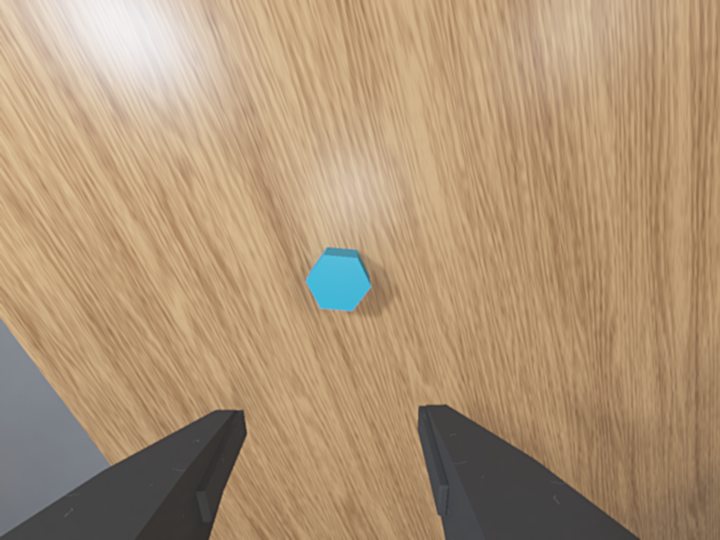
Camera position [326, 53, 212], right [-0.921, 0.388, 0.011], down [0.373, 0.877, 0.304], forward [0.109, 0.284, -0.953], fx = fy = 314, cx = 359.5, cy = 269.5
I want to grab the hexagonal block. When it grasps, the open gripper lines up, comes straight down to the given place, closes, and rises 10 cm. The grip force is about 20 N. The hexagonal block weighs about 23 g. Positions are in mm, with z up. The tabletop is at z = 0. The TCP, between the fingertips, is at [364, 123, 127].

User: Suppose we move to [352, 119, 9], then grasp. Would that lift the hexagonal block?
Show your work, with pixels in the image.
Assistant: Open fingertips: [317, 279] and [400, 277]
Their height above the table: 9 mm
Way in: a finger hits the hexagonal block at [314, 292].
Answer: No

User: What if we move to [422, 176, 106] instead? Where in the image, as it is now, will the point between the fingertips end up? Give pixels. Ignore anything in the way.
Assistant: [269, 508]

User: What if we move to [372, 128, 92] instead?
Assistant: [326, 374]
